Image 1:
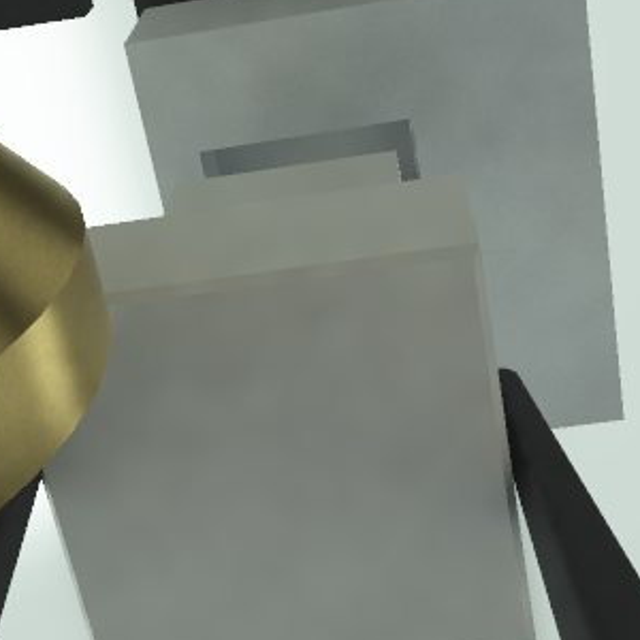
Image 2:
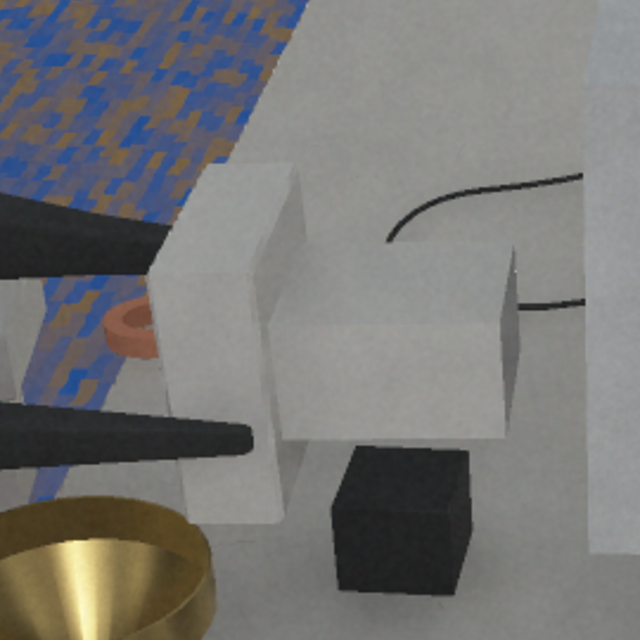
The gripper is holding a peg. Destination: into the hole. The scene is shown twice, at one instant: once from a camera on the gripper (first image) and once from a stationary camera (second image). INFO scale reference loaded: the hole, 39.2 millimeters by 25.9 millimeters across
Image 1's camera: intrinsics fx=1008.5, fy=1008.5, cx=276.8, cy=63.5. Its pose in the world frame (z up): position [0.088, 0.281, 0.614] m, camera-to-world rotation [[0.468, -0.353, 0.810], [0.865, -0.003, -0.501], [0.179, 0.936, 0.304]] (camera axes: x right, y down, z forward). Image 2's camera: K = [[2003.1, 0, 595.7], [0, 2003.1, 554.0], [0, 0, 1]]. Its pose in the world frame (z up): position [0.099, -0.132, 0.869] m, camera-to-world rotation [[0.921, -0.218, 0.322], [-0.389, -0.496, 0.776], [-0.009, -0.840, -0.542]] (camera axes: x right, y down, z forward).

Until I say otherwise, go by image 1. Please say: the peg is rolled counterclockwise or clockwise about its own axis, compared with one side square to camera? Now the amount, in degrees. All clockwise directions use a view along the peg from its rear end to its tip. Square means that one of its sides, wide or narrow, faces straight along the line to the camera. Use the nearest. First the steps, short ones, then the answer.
Across its tip, its midline runs from (190, 246) to (406, 216)
Square to the camera, that would run from (187, 220) to (407, 242)
So it's rolled about 15° counterclockwise
=> Counterclockwise, 15 degrees
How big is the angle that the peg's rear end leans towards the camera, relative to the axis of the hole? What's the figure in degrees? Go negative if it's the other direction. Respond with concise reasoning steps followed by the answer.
If it were straight, the peg would be seen about 28° from end-on
It's seen about 27° from end-on
Its rear end leans 28 - 27 = 1° towards the camera, so its tip points away from the camera
=> +1
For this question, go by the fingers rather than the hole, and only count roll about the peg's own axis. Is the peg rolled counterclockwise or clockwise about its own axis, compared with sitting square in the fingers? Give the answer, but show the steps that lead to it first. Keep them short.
Across its tip, its midline runs from (190, 246) to (406, 216)
Square in the fingers, that would run from (187, 228) to (408, 234)
So it's rolled about 11° counterclockwise
=> Counterclockwise
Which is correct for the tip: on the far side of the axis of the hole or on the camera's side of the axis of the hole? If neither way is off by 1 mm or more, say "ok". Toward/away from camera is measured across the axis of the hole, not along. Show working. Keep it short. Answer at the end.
Image 1: tip at (297, 231), hole at (316, 199)
Image 2: tip at (510, 337), hole at (596, 320)
Let g be the gap along the axis, d the offset away from image 1's camera, and s the offset to the right in image 1
s ≈ -3.4 mm
In image 1 it looks 5.4 mm out along the axis: 0.44 g + 0.9 d + 0.02 s = 5.4
In image 2 it looks 16.7 mm out along the axis: 1.0 g + 0.04 d - 0.05 s = 16.7
Solving: g = 16.6 mm, d = -2.0 mm
=> Camera's side
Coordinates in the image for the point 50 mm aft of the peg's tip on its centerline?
(280, 418)
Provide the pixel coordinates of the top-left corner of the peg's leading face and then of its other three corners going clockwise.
(175, 183), (396, 150), (417, 279), (204, 307)
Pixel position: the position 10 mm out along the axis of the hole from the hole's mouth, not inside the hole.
(316, 224)
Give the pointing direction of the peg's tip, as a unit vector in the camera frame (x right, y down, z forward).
[0.06, -0.30, 0.95]
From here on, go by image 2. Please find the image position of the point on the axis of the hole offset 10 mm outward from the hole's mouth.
(545, 319)
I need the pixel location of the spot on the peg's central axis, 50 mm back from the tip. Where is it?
(256, 339)
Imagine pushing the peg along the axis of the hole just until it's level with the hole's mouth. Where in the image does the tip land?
(595, 339)
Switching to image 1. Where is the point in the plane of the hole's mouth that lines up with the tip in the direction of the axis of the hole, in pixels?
(298, 189)
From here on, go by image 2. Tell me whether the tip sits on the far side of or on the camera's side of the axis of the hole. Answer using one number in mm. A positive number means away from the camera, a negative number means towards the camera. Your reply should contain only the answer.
-1.5
